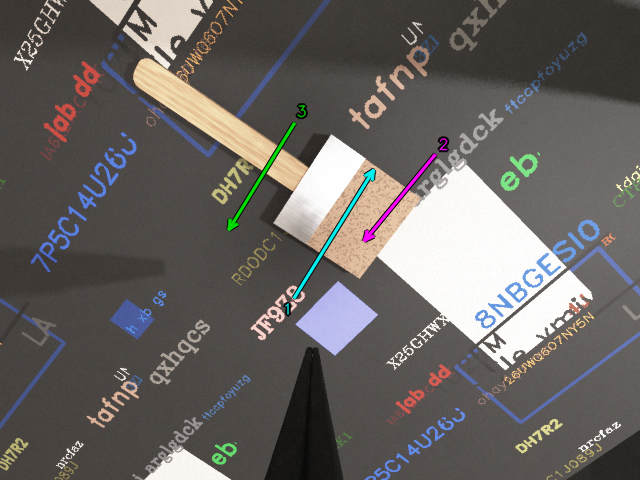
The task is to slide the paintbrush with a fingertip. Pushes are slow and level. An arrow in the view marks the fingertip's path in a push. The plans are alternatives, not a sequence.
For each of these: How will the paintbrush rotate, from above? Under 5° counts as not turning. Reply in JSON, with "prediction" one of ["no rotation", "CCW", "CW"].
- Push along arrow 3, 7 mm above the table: {"prediction": "CCW"}
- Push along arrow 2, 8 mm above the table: {"prediction": "CW"}
